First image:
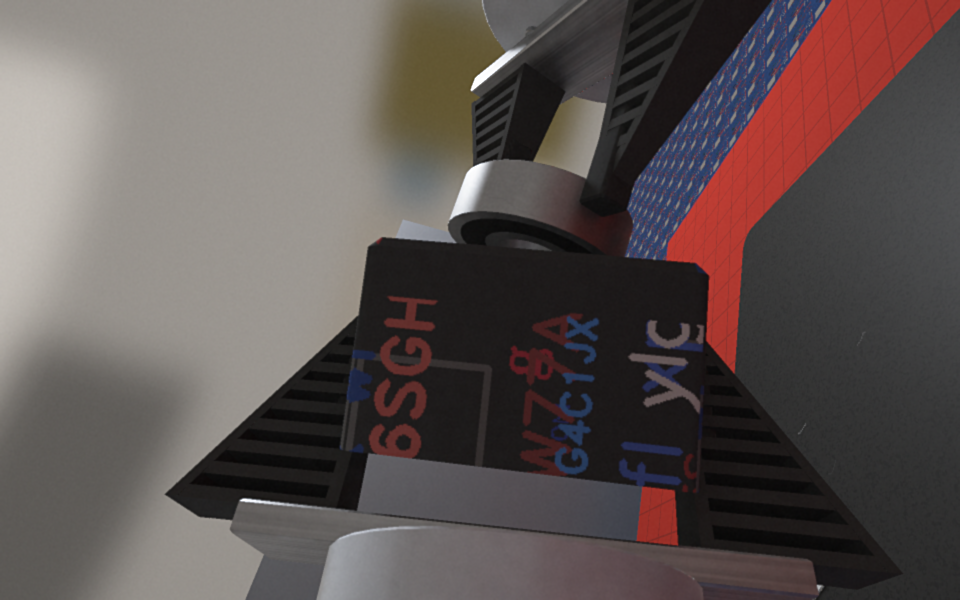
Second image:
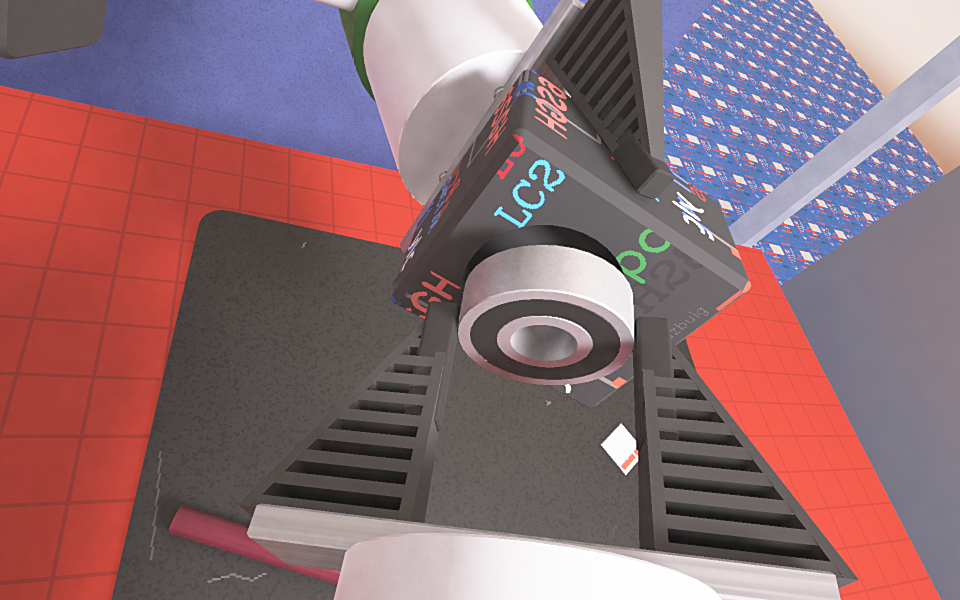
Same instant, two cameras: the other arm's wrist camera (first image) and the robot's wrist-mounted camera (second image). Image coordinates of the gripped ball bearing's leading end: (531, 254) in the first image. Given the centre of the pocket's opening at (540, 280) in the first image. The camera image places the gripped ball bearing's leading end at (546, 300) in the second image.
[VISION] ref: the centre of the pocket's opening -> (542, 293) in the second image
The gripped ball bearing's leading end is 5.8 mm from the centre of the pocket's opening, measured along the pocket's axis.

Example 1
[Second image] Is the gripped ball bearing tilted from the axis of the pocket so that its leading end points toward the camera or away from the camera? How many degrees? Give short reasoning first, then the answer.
If it were straight, the gripped ball bearing would be seen about 40° from end-on
It's seen about 54° from end-on
Its tail end leans 54 - 40 = 14° away from the camera, so its leading end points toward the camera
So: 14 degrees toward
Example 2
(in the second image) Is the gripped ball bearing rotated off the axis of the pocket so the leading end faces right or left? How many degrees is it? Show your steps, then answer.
Leading end at (546, 300)
10 mm back along its center line: (544, 334)
If it were straight, that would be at (545, 327)
The difference has a component of 1.2 px left
At about 4.18 px/mm, that's 1.2 / 4.18 = 0.3 mm
Its tail end leans asin(0.3 / 10) = 2° that way, so its leading end points right
So: 2 degrees right
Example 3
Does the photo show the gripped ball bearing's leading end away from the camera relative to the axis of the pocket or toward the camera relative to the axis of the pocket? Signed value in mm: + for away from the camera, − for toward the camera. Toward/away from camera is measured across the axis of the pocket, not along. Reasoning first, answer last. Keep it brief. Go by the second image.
The second image: leading end at (546, 300), pocket at (542, 293)
The first image: leading end at (531, 254), pocket at (540, 280)
Let g be the gap along the axis, d the offset away from the second image's camera, and s the offset to the right in the second image
s ≈ 1.1 mm
In the second image it looks 1.7 mm out along the axis: 0.64 g + 0.77 d = 1.7
In the first image it looks 5.8 mm out along the axis: 0.98 g - 0.11 d - 0.16 s = 5.8
Solving: g = 5.8 mm, d = -2.6 mm
So: -2.6
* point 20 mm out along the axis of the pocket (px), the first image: (548, 199)
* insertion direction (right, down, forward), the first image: [-0.11, 0.98, -0.15]
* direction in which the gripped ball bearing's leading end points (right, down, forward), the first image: [-0.32, 0.92, -0.23]
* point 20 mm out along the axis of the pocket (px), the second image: (540, 347)
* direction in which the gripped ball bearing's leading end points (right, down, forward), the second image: [0.13, -0.80, 0.58]
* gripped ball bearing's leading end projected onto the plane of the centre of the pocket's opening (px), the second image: (547, 286)
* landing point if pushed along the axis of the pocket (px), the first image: (529, 278)
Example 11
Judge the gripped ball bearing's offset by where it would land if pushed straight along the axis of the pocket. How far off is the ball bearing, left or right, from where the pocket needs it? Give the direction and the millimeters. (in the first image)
2.7 mm left
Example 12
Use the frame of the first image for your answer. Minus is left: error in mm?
-2.7 mm
